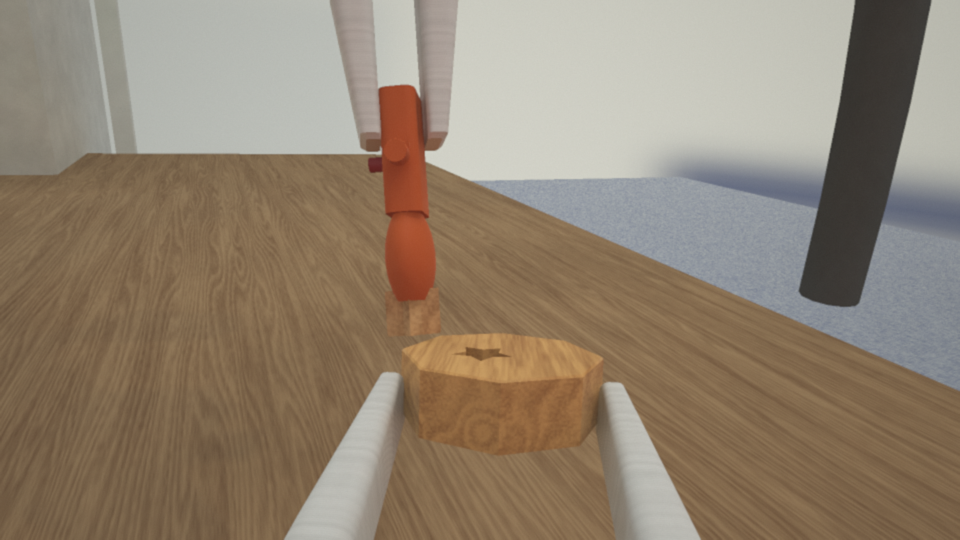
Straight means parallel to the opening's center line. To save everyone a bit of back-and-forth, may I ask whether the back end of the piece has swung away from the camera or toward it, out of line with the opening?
Away
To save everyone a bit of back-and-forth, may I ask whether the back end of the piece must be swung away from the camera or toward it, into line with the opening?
Toward
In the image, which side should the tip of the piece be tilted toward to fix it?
Left
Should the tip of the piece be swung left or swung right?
It should be swung left.
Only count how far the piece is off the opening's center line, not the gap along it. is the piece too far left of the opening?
yes
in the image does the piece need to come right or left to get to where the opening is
right
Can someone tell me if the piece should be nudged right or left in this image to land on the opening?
It should be nudged right.
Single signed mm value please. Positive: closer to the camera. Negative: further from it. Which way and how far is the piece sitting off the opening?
-14.9
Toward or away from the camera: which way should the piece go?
Toward the camera
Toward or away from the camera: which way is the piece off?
Away from the camera
